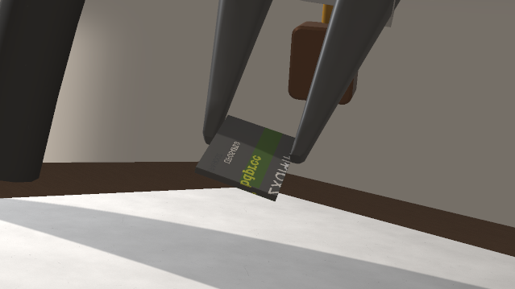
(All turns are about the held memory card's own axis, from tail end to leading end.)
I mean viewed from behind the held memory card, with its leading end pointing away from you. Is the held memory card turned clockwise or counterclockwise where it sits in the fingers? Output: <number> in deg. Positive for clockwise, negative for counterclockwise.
-9
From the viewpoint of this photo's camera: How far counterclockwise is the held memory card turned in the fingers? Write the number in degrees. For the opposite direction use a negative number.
-9
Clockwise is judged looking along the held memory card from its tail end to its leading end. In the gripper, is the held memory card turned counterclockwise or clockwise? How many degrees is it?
9° counterclockwise
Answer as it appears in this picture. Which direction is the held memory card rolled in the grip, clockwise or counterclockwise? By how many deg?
9° clockwise
